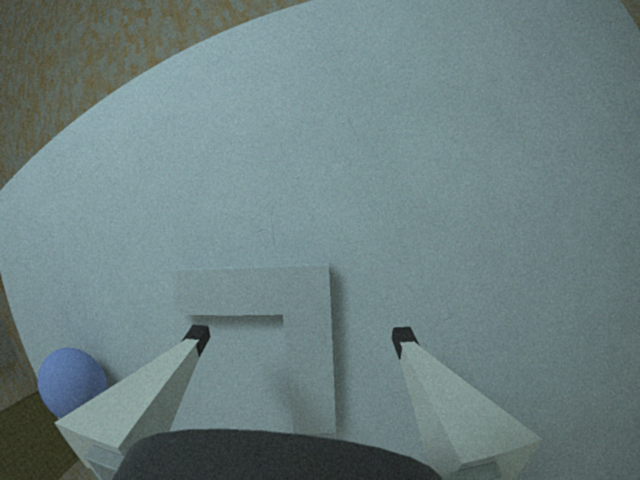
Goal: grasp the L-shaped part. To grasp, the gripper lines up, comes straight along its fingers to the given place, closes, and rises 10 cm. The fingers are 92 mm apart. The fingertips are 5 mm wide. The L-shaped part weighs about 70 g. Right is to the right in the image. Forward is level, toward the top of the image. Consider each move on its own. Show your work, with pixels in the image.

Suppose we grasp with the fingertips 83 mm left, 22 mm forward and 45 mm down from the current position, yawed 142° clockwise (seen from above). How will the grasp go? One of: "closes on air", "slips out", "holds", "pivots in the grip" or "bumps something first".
Open fingertips: (140, 312) and (231, 233)
Their height above the table: 9 mm
Way in: clear.
The fingers overlap it by 5 mm from their tips.
They meet a corner or a slope.
That's too steep for friction to hold.
Answer: slips out

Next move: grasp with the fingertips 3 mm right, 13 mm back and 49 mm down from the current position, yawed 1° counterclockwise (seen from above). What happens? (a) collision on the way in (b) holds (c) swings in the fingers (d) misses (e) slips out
Open fingertips: (240, 329) and (378, 326)
Their height above the table: 4 mm
Way in: clear.
The fingers overlap it by 10 mm from their tips.
Width at the pads: 29 mm
Once gripped, the pads press on it head-on.
Weight: about 70 g
Center of mass: (278, 332)
The pads can hold that.
Answer: b

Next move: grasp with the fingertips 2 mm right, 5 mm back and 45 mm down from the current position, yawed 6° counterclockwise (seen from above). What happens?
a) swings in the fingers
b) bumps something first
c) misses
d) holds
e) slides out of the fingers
Open fingertips: (238, 326) and (379, 312)
Their height above the table: 9 mm
Way in: clear.
The fingers overlap it by 5 mm from their tips.
Width at the pads: 29 mm
Once gripped, the pads press on it head-on.
Weight: about 70 g
Center of mass: (278, 332)
The pads can hold that.
Answer: d

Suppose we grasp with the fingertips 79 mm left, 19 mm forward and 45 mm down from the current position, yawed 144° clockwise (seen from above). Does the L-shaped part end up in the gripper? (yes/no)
Open fingertips: (143, 314) and (237, 239)
Their height above the table: 8 mm
Way in: clear.
The fingers overlap it by 6 mm from their tips.
They meet a corner or a slope.
That's too steep for friction to hold.
Answer: no

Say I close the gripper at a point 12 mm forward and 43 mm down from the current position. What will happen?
Open fingertips: (232, 294) and (376, 294)
Their height above the table: 10 mm
Way in: a finger hits the L-shaped part at (218, 301).
Answer: A finger hits the L-shaped part on the way in.
